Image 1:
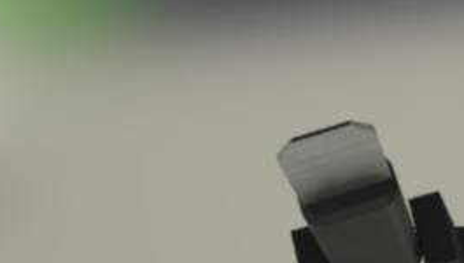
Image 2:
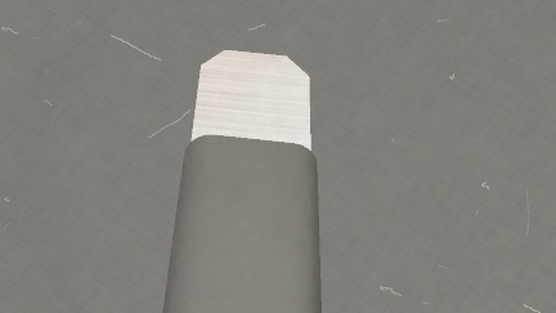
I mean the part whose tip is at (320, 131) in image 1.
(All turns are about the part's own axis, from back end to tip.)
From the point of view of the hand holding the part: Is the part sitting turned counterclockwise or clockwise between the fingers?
Clockwise
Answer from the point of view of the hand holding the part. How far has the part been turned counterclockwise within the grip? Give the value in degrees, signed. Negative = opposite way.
-2.4
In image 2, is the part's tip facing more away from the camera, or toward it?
Away
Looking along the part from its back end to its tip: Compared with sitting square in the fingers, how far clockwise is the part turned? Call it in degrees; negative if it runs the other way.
2.4
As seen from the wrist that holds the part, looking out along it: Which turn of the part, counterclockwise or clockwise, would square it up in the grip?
Counterclockwise
